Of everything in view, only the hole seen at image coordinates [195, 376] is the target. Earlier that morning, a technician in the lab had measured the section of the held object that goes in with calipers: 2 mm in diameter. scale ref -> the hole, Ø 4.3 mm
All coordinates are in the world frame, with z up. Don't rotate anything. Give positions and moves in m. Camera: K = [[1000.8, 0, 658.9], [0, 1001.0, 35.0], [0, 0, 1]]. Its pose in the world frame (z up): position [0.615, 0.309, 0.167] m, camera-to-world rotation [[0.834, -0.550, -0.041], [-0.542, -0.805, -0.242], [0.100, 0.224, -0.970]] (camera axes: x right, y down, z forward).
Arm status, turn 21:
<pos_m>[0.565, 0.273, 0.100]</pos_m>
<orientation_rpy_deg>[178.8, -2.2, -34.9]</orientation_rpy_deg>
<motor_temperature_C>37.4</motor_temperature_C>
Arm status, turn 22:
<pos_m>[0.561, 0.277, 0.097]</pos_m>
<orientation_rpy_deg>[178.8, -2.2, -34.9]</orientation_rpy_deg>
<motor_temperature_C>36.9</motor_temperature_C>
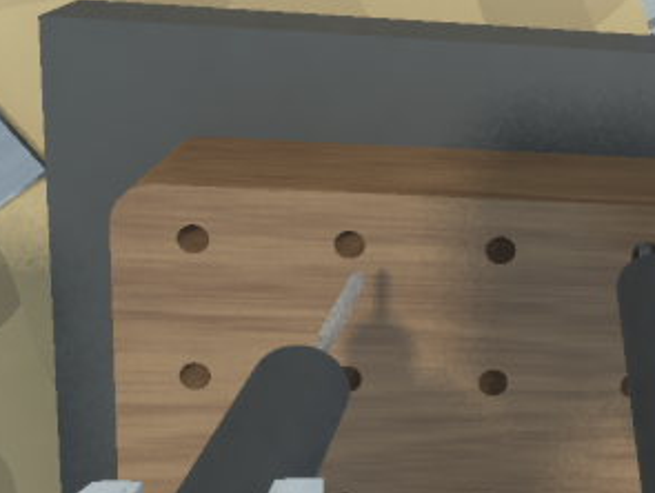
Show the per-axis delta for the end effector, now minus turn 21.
[-0.004, 0.004, -0.003]
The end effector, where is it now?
[0.561, 0.277, 0.097]
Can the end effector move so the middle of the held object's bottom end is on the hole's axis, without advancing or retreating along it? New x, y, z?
[0.527, 0.274, 0.097]
